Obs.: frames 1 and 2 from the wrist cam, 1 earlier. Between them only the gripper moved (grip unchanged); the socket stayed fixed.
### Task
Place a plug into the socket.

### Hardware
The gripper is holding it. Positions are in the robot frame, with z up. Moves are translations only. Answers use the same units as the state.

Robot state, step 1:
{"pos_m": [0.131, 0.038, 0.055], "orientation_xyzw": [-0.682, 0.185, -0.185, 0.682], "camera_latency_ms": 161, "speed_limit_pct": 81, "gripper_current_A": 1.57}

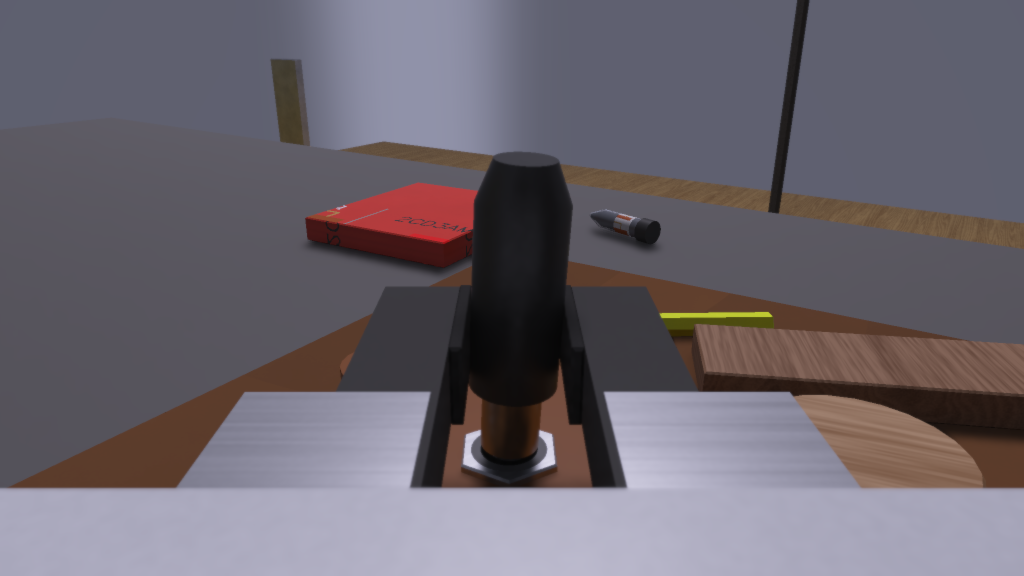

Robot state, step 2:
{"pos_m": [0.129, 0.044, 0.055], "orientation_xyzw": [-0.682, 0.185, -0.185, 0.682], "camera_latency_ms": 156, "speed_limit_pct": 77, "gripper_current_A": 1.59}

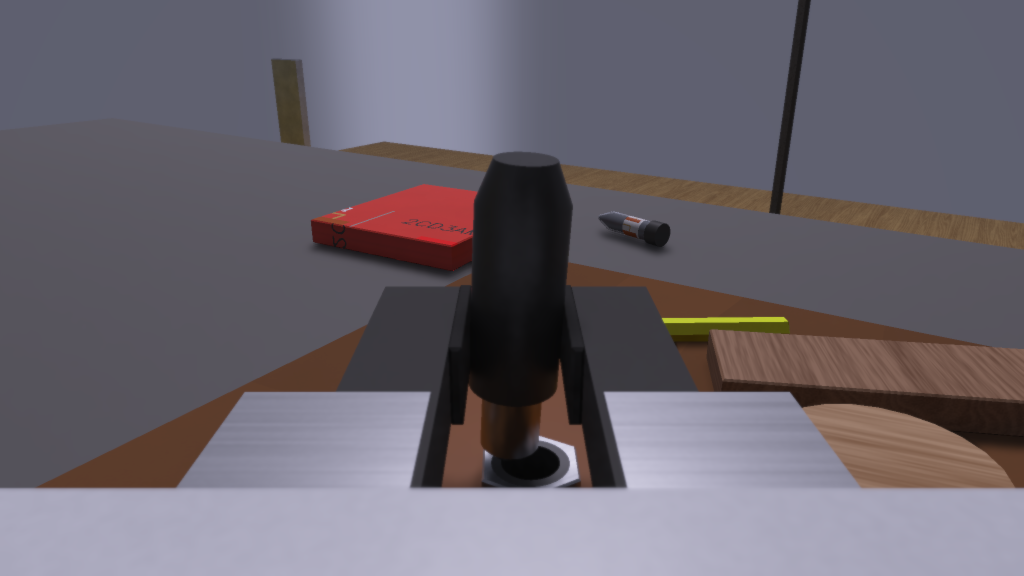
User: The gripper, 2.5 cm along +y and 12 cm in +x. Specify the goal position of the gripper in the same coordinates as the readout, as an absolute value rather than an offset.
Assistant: [0.249, 0.069, 0.055]
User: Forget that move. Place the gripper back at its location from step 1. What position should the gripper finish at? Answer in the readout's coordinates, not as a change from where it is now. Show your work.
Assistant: Now at [0.129, 0.044, 0.055]
Move by [0.002, -0.006, 0.000]
x: 0.129 + 0.002 = 0.131
y: 0.044 - 0.006 = 0.038
z: 0.055 + 0.000 = 0.055
Final answer: [0.131, 0.038, 0.055]
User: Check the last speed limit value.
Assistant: 77%
